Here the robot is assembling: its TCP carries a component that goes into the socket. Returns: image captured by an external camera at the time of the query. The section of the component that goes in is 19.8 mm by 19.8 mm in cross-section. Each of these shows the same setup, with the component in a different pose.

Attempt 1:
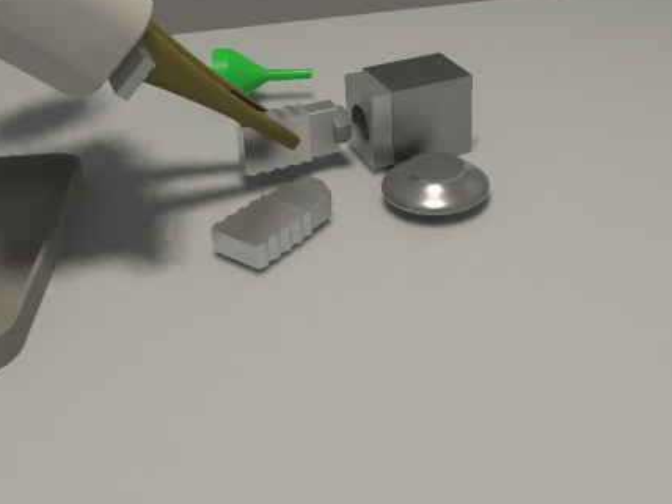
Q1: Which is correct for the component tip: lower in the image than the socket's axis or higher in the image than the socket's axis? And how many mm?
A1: higher, 3 mm
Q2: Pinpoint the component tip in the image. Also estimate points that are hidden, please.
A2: (344,123)
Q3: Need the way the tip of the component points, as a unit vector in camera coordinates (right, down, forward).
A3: [0.85, -0.20, 0.48]

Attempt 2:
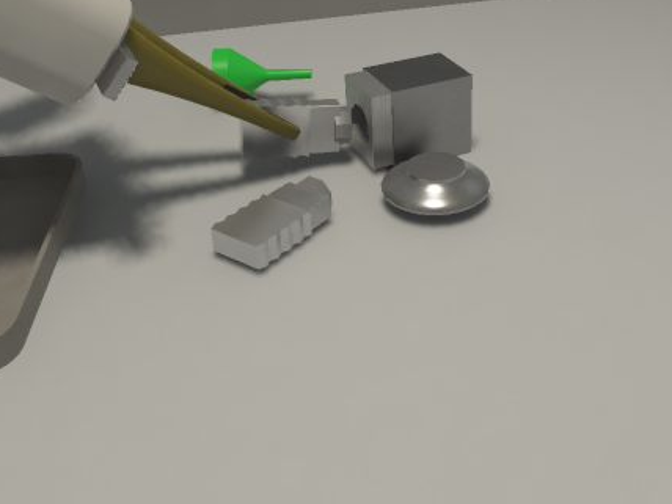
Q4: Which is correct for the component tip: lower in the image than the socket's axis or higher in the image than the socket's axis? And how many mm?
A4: higher, 1 mm
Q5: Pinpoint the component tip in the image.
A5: (348,124)
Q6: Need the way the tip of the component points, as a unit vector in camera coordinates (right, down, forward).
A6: [0.92, -0.04, 0.38]

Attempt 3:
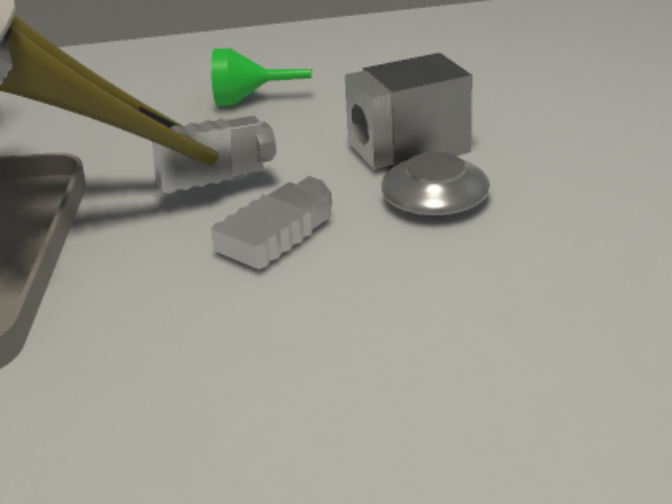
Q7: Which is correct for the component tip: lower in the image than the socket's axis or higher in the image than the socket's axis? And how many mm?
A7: higher, 2 mm
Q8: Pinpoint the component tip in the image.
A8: (269,141)
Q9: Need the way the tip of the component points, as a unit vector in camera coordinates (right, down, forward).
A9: [0.83, -0.16, 0.53]
